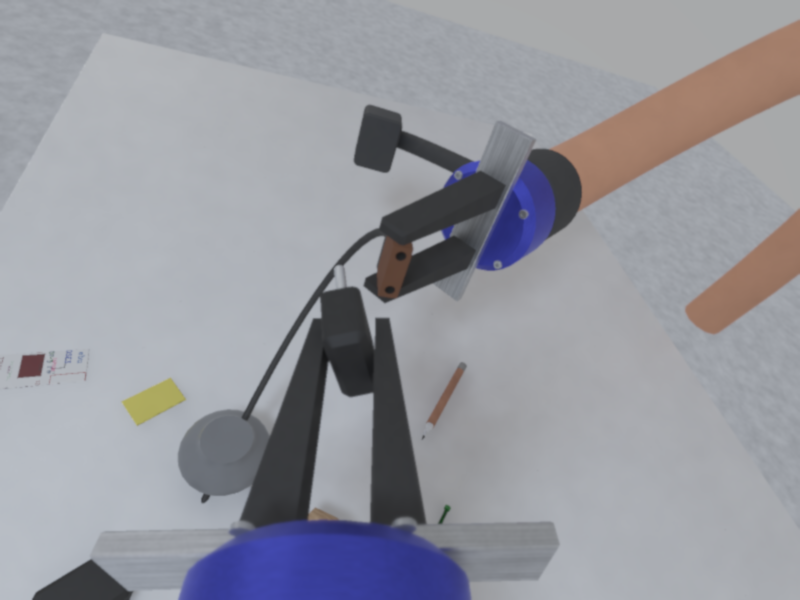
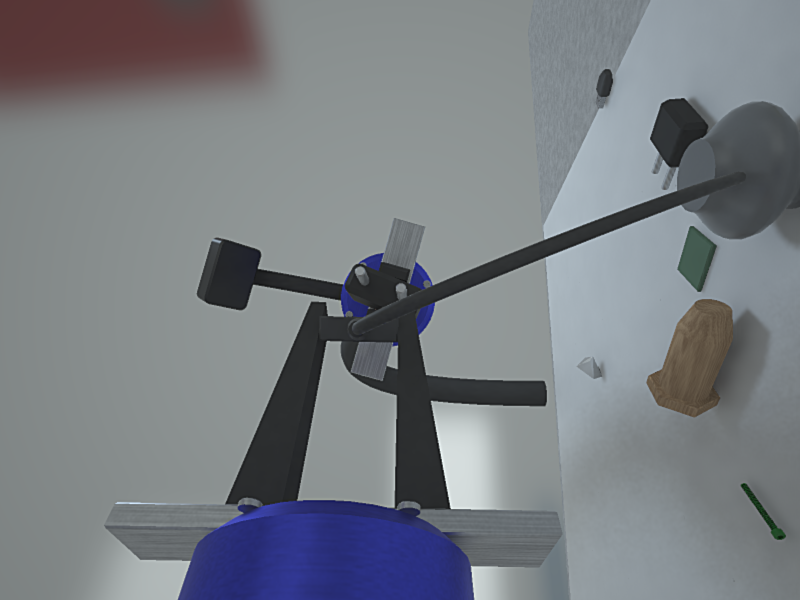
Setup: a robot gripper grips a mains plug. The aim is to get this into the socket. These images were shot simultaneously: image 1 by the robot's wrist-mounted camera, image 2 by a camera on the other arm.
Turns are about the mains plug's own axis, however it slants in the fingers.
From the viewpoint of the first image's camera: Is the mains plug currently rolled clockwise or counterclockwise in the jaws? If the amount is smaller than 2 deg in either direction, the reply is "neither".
counterclockwise

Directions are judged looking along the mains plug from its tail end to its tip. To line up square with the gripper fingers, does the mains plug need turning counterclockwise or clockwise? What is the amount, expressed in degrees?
7 deg clockwise

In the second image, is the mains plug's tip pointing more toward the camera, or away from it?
toward
